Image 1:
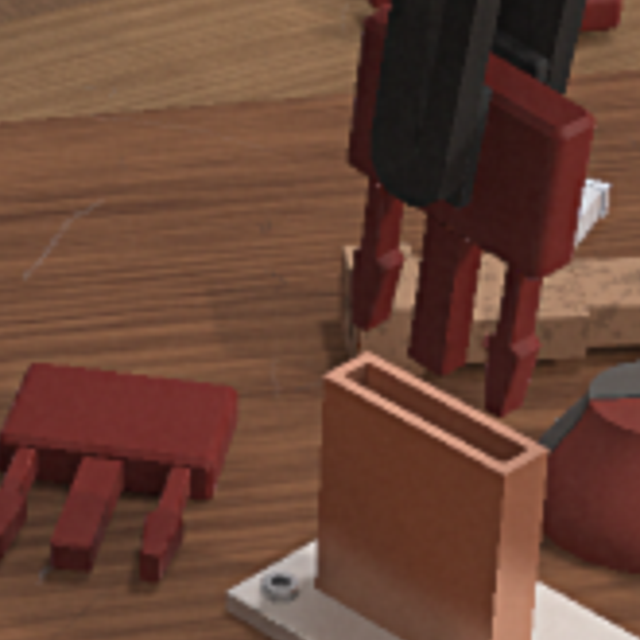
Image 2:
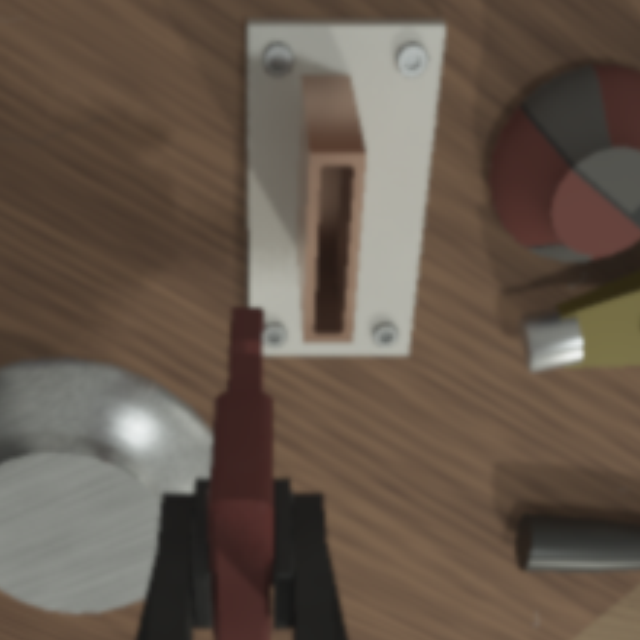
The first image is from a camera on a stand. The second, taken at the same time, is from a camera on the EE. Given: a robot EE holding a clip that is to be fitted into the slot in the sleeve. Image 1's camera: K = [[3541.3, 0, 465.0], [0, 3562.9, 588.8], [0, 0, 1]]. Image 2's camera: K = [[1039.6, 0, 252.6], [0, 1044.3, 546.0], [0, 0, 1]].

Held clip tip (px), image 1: [436, 362]
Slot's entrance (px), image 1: [434, 411]
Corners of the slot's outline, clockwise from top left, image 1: [342, 375], [368, 361], [530, 449], [503, 464]
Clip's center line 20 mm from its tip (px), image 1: [454, 235]
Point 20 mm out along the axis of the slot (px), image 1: [443, 285]
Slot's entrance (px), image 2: [332, 254]
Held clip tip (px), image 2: [248, 377]
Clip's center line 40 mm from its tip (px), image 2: [242, 567]
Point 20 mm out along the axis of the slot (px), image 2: [340, 315]
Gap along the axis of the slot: 19.3 mm
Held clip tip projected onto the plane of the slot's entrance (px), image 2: [248, 316]
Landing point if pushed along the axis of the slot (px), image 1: [428, 486]
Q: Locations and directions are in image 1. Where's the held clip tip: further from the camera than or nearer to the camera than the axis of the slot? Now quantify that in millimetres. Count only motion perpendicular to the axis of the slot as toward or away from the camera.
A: Nearer, 18.0 mm
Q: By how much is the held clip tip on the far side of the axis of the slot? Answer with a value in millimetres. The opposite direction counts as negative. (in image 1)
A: -18.0
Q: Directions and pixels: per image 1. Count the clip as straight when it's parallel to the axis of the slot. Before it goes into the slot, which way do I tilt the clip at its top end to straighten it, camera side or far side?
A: Far side
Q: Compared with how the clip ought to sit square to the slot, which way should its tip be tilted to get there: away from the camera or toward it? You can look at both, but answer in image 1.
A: Toward it
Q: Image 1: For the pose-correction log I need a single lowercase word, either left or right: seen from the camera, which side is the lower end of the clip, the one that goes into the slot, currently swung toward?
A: left
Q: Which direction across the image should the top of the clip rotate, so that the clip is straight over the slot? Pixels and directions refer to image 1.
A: Left
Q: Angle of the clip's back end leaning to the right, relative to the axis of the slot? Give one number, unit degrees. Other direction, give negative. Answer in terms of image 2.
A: -1
